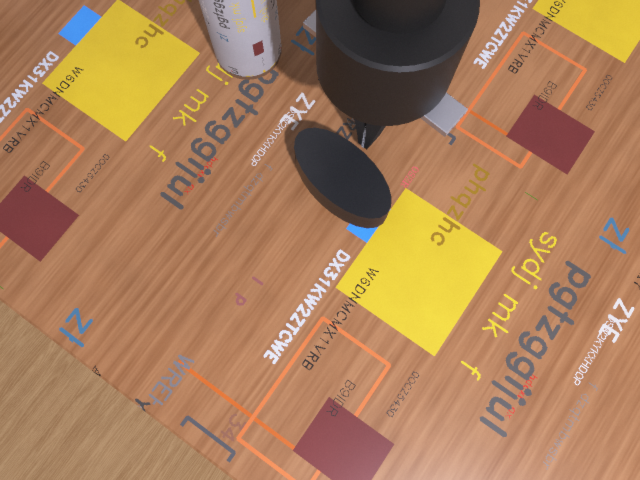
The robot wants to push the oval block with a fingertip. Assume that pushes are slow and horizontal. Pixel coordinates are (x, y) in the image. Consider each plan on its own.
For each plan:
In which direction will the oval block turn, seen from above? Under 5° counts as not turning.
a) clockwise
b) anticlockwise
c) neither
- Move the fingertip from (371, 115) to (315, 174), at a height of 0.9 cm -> b
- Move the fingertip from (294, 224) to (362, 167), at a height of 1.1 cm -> b
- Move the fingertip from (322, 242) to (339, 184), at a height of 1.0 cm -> c
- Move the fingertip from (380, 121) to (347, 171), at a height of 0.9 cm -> c
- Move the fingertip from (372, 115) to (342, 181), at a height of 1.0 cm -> c
